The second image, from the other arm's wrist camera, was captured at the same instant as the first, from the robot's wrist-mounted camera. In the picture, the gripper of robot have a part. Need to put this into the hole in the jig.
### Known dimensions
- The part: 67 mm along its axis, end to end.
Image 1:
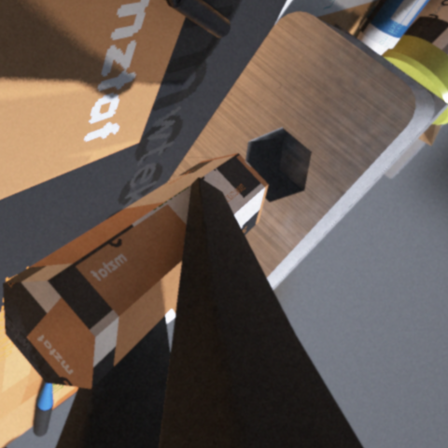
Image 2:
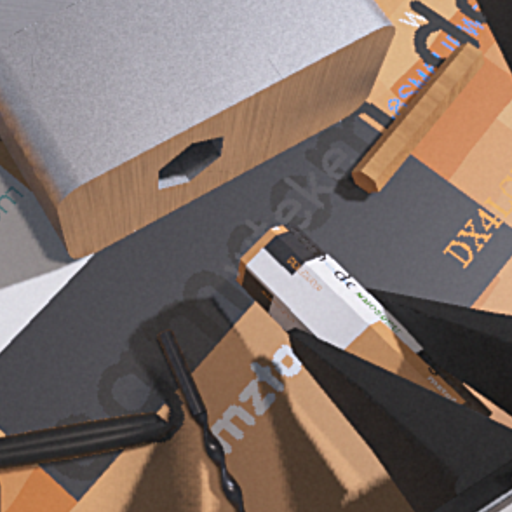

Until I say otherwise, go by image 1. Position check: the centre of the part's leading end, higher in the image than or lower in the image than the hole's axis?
Lower
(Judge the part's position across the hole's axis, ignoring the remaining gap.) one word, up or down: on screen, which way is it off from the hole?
down
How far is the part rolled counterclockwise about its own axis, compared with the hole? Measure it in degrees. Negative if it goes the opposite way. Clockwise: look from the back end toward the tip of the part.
-8.9
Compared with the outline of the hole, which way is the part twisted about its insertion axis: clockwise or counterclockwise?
It's twisted clockwise.
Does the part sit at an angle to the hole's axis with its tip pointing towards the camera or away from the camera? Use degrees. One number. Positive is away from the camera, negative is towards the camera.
-2.8
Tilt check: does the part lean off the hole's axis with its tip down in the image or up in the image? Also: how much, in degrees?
Up, 12.0 deg
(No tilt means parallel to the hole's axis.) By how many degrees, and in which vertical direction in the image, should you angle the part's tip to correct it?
12.0° down
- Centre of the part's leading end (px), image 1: x=230, y=191
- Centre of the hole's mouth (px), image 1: x=275, y=165
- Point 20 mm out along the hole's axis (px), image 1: x=249, y=171
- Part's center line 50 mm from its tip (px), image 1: x=112, y=283
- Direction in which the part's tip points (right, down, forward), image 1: [0.53, -0.37, 0.76]
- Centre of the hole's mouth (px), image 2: x=190, y=163
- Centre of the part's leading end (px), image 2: x=264, y=251
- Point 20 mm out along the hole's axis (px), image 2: x=229, y=221
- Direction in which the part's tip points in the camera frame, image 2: [-0.63, -0.68, 0.39]
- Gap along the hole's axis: 32.7 mm
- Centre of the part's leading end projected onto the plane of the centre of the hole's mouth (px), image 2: x=199, y=154
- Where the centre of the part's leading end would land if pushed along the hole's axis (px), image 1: x=276, y=178
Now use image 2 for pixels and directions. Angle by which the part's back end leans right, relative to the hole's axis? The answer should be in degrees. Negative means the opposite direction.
11.1
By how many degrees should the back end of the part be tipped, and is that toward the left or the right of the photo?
11.1°, toward the left.
